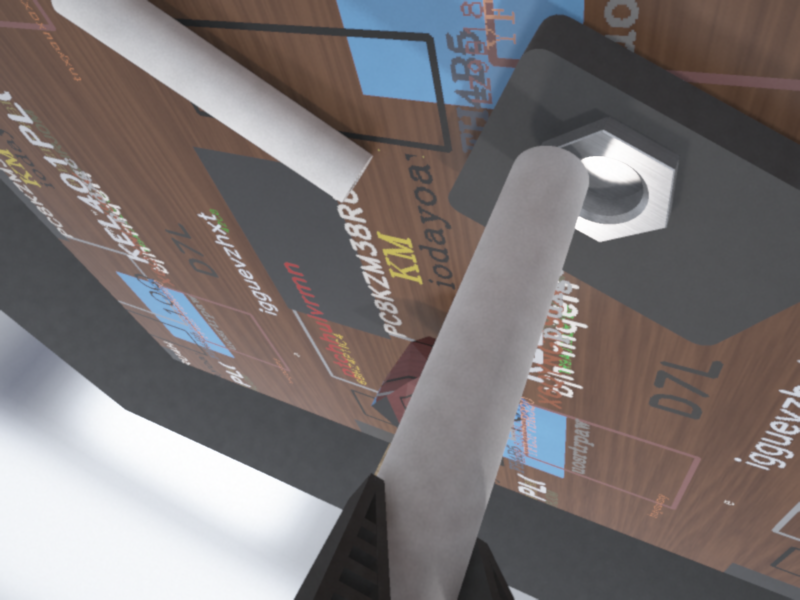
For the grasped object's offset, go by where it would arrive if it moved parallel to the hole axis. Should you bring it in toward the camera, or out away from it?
Out away from it
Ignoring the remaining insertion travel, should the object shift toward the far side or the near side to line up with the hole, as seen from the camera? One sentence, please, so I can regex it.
It should shift toward the far side.
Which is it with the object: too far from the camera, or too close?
Too close to the camera, 2 mm.
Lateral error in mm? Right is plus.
-16 mm
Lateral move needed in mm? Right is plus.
16 mm
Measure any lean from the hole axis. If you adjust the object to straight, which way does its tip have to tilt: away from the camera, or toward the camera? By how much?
Toward the camera, 3 degrees
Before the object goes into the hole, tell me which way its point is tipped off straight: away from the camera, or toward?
Away
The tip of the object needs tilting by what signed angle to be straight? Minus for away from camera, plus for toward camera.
+3°
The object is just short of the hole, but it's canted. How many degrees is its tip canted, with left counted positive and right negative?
+3°
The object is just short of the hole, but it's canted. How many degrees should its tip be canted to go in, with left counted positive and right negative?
-3°
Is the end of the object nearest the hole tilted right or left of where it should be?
left
